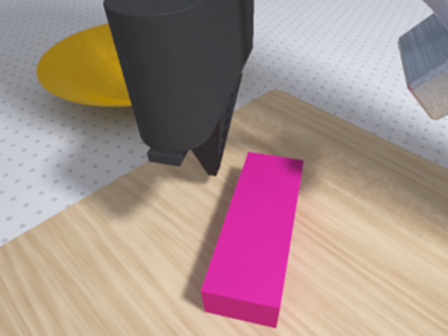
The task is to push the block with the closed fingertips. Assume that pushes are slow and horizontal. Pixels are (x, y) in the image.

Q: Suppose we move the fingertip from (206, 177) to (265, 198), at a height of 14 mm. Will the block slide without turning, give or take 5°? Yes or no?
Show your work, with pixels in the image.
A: In the image, it goes mostly right.
The center of mass is at (260, 227).
The push's line passes above the center of mass.
Pushing right, above the center of mass, turns it clockwise.
Answer: No
